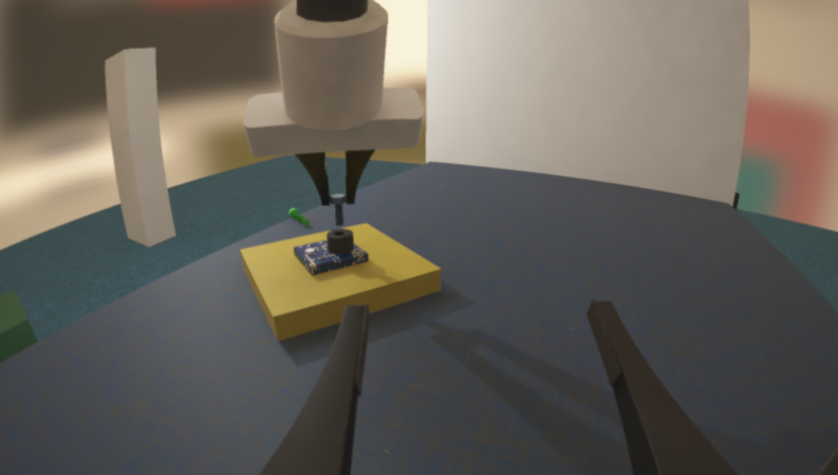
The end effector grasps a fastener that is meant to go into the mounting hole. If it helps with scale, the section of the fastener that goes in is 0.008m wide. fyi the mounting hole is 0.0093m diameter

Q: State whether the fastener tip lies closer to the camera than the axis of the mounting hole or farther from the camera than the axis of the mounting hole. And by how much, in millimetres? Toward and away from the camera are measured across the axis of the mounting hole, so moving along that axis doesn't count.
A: Hard to tell from this view: probably between 3.0 mm closer and 8.0 mm farther. A closer look or another angle would help.
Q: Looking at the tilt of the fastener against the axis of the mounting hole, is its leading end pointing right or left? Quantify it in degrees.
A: 0 deg
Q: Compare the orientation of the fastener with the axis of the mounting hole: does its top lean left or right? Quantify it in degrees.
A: 0 deg
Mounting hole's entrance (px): (339, 233)
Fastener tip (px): (339, 224)
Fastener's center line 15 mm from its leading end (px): (338, 207)
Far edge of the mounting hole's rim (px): (339, 231)
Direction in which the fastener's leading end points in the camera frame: [0.00, 0.93, 0.36]
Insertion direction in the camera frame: [0.00, 0.93, 0.36]
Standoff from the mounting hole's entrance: 7.4 mm
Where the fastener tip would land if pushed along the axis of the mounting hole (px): (340, 232)
